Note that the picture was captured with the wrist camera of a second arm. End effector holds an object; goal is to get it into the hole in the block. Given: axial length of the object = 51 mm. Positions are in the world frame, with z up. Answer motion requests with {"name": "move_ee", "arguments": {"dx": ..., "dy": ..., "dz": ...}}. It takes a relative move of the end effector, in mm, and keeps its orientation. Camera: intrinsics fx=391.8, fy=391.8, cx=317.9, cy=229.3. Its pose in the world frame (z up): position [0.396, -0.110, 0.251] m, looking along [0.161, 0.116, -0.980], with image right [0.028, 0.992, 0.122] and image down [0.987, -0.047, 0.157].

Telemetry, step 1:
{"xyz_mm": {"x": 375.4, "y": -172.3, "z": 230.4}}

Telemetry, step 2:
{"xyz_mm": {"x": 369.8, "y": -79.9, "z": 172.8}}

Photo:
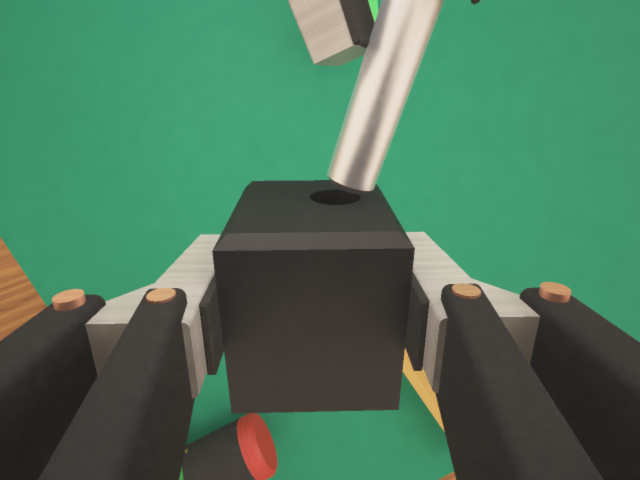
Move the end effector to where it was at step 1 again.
{"name": "move_ee", "arguments": {"dx": 5.6, "dy": -92.4, "dz": 57.6}}

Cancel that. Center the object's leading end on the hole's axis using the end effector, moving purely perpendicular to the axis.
{"name": "move_ee", "arguments": {"dx": -0.1, "dy": -3.0, "dz": -0.4}}

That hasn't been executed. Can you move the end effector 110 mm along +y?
{"name": "move_ee", "arguments": {"dx": 0.0, "dy": 110.0, "dz": 0.0}}
